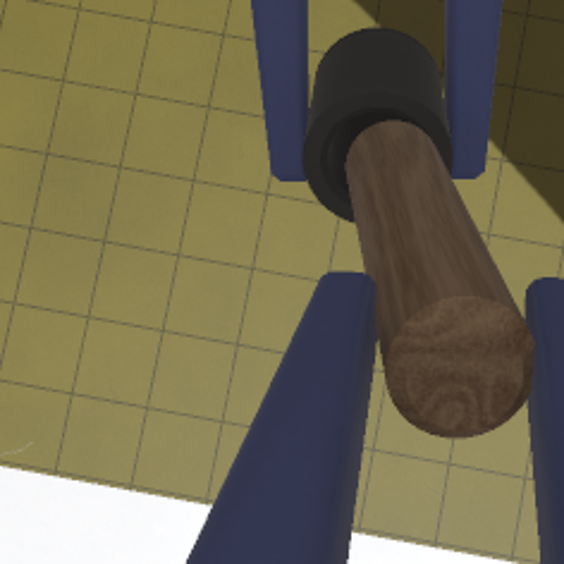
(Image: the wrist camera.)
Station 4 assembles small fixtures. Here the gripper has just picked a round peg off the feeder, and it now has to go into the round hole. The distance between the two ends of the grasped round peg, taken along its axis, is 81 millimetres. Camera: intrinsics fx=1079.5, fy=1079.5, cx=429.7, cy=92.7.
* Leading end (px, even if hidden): (391, 162)
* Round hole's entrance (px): (378, 160)
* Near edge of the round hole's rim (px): (377, 113)
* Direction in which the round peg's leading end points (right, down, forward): [-0.13, -0.21, 0.97]
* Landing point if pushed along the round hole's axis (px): (391, 160)
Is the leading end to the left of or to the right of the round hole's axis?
Right
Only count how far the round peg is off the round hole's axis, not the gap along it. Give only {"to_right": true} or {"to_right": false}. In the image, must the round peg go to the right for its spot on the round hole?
{"to_right": false}
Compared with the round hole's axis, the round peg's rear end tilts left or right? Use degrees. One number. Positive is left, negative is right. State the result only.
-5
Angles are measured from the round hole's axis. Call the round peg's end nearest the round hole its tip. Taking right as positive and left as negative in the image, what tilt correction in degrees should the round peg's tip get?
5°
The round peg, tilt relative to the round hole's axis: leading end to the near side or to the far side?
Far side
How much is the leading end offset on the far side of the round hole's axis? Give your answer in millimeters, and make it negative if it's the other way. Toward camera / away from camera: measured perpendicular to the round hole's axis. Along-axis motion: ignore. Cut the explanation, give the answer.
0
